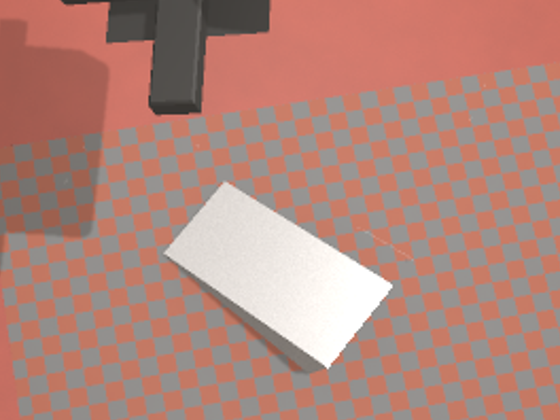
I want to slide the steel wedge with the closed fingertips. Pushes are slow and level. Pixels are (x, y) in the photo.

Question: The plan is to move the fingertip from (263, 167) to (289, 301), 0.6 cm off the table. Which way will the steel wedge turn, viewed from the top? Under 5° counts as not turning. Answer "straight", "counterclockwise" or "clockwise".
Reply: counterclockwise
